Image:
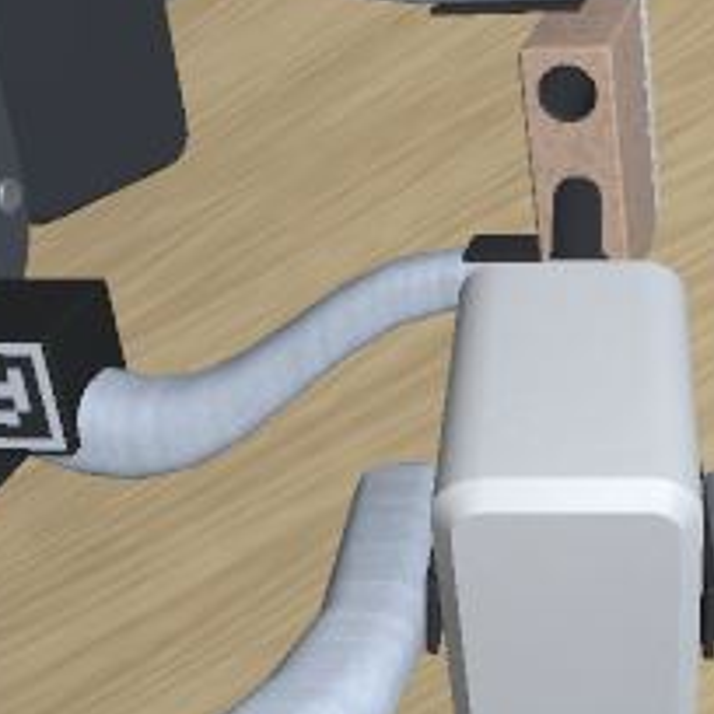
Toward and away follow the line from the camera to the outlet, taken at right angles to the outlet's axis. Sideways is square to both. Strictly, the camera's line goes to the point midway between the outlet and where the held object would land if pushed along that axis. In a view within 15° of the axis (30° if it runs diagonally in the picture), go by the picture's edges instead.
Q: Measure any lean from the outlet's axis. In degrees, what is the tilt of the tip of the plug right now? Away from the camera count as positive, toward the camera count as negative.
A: -8°

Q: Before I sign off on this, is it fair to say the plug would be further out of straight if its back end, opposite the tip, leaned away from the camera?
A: Yes

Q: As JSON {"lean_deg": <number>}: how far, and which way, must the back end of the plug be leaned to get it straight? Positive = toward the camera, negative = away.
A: {"lean_deg": 8}

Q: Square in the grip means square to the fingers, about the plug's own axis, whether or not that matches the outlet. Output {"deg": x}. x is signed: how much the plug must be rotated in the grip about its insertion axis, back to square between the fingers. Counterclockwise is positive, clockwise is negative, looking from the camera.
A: {"deg": -2}

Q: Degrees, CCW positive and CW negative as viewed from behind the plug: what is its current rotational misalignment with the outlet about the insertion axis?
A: -5°

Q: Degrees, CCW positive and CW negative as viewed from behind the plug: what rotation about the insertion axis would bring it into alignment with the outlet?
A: 5°

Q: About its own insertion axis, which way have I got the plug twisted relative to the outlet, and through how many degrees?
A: Clockwise, through 5 degrees.

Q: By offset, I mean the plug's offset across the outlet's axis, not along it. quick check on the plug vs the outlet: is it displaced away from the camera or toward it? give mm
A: away from the camera, 4.5 mm

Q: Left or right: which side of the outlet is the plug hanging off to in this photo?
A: right

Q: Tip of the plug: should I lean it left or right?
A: Right.
